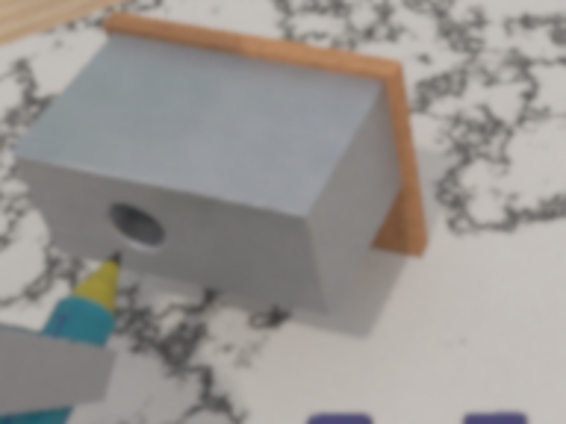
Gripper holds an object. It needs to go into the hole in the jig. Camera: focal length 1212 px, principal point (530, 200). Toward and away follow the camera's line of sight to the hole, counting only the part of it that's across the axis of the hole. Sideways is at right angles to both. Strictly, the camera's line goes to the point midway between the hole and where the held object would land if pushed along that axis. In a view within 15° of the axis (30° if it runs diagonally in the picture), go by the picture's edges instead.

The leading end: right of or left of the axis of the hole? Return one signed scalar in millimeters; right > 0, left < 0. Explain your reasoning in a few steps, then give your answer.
Leading end at (119, 252), hole at (135, 227)
Gap along the axis ≈ 7.5 mm
Pushed straight in, it lands at (136, 228)
Its miss has a component of 0.7 px right
Scale that way ≈ 4.54 px/mm
Offset = 0.7 / 4.54 = 0.2 mm
Final answer: 0.2

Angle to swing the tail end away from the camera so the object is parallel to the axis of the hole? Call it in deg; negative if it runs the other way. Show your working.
Leading end at (119, 252)
30 mm back along its center line: (61, 360)
If it were straight, that would be at (44, 357)
The difference has a component of 4.8 px towards the camera
At about 2.11 px/mm, that's 4.8 / 2.11 = 2.3 mm
Its tail end leans asin(2.3 / 30) = 4° that way, so its leading end points away from the camera
Final answer: 4
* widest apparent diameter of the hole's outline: 64 px
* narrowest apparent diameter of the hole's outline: 33 px
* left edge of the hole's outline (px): (108, 210)
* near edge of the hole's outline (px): (145, 214)
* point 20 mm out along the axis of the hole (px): (88, 293)
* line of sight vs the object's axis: 56°
